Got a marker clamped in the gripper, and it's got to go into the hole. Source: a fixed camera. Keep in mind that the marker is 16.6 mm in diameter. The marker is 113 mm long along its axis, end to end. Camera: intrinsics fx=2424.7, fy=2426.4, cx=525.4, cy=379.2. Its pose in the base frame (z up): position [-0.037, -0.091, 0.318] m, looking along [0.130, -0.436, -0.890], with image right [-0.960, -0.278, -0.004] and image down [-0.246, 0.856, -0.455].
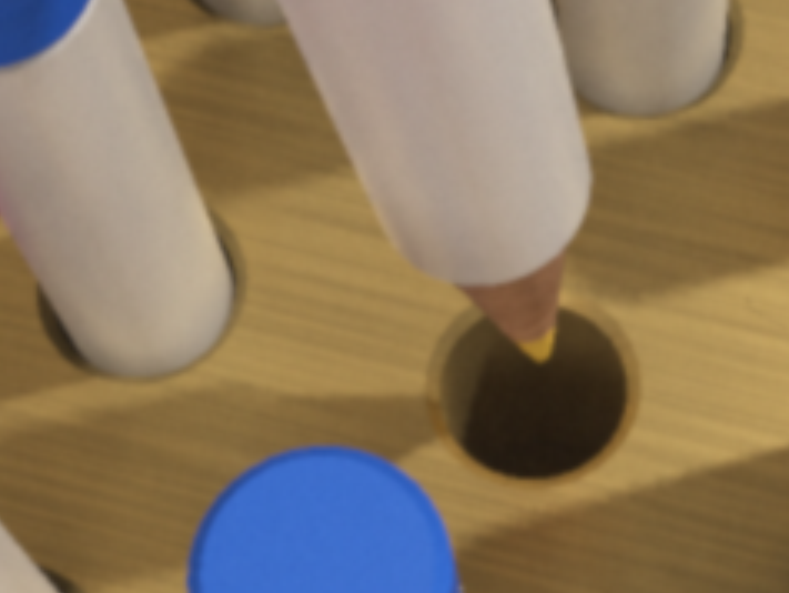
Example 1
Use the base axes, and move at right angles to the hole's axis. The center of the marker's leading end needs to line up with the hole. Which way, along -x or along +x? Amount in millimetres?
+x, 1 mm

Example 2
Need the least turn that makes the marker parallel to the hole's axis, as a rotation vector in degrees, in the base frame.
[2, -5, 1]

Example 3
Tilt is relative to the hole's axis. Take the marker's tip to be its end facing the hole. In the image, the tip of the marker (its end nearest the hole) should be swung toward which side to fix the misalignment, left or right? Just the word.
left

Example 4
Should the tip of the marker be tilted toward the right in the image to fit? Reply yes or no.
no

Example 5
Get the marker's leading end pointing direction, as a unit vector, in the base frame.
[-0.08, -0.16, -0.98]
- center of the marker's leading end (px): (540, 352)
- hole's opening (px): (532, 385)
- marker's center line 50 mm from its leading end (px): (456, 111)
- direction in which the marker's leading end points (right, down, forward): [0.13, 0.34, 0.93]
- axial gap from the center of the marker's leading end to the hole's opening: 10 mm
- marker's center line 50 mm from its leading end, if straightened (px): (518, 103)
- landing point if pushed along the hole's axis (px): (544, 388)
